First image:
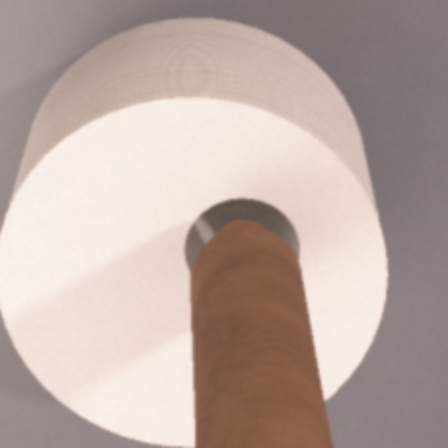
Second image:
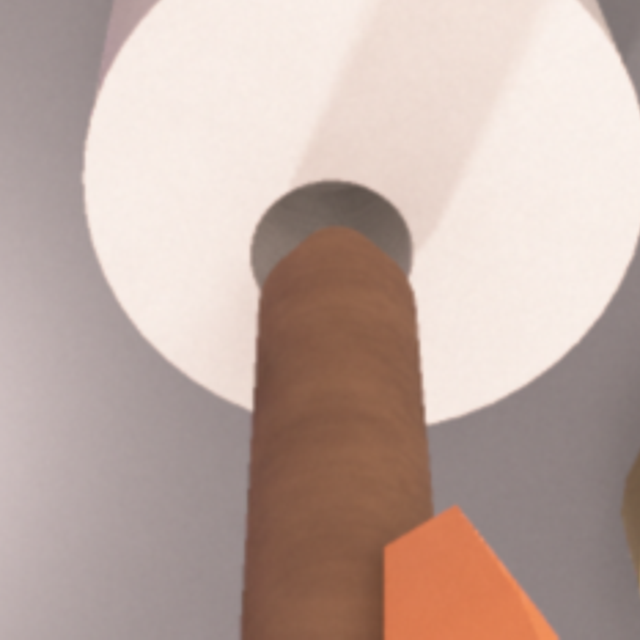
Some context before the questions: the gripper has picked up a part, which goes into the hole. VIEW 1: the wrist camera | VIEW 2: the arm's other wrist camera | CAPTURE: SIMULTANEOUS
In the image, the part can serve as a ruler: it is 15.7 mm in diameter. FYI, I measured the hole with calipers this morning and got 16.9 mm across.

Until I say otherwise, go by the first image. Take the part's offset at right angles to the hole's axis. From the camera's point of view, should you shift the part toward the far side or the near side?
The far side
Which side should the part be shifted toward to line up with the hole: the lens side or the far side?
the far side
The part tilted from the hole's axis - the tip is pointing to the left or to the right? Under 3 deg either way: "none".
none
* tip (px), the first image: (242, 246)
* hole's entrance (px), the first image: (242, 250)
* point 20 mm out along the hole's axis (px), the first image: (244, 323)
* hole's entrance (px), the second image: (331, 255)
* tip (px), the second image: (336, 262)
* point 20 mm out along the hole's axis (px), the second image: (338, 355)
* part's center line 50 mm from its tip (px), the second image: (340, 571)
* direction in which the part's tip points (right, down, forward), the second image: [0.03, -0.31, 0.95]
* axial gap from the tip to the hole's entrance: 0.0003 m
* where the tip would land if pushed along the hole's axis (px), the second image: (336, 261)
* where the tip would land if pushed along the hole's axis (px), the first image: (242, 245)
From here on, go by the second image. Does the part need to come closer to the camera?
Yes.
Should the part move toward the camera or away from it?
toward
